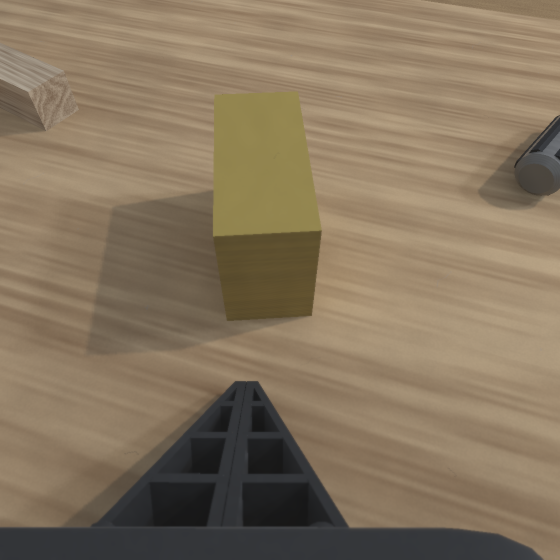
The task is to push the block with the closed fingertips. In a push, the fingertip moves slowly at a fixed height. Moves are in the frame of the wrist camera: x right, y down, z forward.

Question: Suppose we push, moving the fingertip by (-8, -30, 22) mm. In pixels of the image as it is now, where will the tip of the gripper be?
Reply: (228, 296)

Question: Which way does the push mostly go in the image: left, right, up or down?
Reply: up

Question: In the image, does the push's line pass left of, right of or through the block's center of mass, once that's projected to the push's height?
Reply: Left of it

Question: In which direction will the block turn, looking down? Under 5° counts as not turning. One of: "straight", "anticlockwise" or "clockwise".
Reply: clockwise

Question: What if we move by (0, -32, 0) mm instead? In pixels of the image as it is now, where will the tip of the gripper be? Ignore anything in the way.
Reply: (246, 291)

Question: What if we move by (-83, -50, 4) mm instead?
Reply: (2, 237)

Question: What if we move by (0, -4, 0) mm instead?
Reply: (246, 378)

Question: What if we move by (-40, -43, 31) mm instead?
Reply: (151, 260)
